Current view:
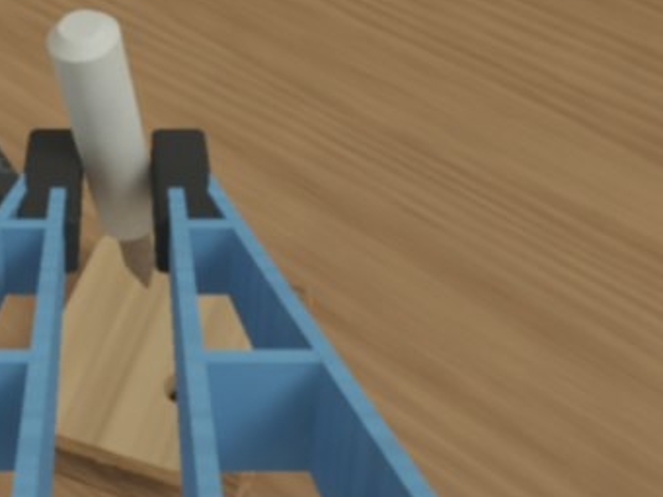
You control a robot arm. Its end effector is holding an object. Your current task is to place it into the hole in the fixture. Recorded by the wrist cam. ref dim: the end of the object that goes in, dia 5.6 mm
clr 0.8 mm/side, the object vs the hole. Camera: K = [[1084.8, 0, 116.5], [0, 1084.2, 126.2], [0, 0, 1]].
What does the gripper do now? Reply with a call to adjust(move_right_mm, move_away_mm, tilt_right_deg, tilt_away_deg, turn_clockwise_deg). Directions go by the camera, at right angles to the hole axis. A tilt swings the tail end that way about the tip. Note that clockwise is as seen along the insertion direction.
adjust(1.5, 3.6, 0, 0, 0)

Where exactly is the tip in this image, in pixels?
(147, 286)

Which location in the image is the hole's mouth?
(180, 387)

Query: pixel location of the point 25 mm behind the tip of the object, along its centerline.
(124, 196)

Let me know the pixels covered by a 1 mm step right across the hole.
4.9

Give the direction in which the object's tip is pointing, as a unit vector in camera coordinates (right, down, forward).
[0.17, 0.67, 0.72]

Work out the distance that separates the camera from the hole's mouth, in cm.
22.7 cm

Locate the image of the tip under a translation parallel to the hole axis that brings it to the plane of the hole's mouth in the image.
(177, 404)

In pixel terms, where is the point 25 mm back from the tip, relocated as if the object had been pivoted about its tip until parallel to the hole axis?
(124, 196)

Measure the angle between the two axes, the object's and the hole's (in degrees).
0.0
